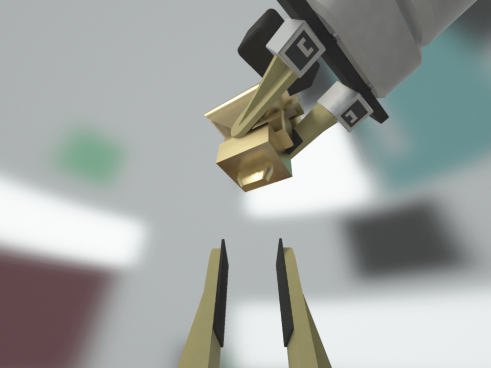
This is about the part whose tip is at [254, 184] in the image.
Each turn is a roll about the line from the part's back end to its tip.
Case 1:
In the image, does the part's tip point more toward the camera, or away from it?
toward
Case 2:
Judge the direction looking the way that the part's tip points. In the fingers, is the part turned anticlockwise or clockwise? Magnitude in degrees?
16.4° anticlockwise
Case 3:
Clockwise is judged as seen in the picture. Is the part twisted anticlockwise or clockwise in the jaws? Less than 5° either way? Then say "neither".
clockwise
